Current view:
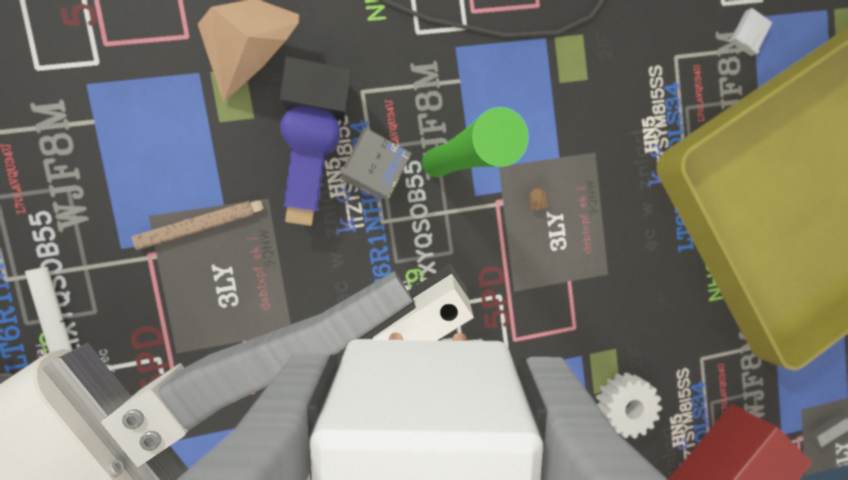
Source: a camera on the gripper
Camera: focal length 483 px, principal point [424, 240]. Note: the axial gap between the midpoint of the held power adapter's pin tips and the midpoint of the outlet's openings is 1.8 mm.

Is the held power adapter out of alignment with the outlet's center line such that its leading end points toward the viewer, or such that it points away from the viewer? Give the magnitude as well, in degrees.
toward, 3°
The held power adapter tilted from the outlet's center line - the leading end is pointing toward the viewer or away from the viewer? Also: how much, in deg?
toward, 3°
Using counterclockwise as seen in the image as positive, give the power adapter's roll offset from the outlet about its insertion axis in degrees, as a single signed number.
-34
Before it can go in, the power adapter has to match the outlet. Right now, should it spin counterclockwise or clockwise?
counterclockwise
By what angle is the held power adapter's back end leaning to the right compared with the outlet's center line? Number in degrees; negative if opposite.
1
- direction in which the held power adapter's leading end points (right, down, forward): [0.01, -0.22, 0.98]
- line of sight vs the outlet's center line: 20°
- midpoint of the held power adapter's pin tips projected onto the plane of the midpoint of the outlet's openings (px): [427, 336]
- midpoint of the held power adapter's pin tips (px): [427, 338]
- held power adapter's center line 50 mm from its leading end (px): [426, 443]
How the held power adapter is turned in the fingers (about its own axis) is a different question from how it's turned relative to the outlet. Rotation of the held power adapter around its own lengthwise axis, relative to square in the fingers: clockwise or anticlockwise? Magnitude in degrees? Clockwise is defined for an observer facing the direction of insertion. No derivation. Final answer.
0°
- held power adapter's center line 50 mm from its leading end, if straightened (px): [424, 431]
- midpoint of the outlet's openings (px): [422, 328]
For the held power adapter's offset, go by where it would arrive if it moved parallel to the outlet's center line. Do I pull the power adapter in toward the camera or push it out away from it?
Pull it in toward the camera, 2.3 mm.
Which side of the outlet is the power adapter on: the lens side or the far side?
the far side
